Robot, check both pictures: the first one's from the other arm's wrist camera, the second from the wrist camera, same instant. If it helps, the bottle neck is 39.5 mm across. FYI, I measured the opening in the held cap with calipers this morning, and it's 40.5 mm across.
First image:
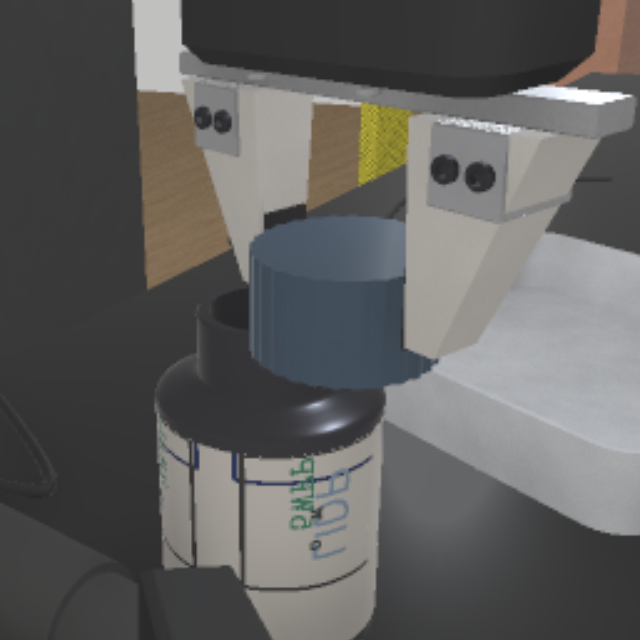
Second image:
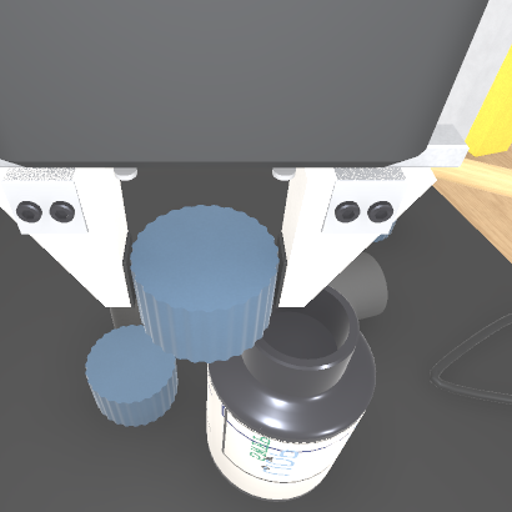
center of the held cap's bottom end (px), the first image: (342, 346)
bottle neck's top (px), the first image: (267, 307)
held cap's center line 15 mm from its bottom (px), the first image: (344, 291)
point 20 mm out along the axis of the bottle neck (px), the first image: (268, 239)
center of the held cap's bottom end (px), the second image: (205, 306)
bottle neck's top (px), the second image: (301, 318)
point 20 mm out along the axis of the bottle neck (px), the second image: (311, 280)
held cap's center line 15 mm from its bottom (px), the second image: (204, 277)
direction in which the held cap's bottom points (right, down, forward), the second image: [0.02, 0.67, 0.75]
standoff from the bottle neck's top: 1 mm
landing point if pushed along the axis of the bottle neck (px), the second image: (205, 308)
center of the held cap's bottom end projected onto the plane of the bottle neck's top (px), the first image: (342, 350)
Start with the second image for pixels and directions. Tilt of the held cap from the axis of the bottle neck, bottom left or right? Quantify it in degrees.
right, 1°
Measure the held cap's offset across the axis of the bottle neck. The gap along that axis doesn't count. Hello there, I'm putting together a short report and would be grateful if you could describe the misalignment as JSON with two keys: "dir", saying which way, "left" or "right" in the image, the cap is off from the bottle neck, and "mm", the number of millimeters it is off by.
{"dir": "left", "mm": 33}
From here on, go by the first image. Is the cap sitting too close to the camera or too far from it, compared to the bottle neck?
Too close
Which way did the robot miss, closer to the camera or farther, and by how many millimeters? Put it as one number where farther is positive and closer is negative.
-27 mm
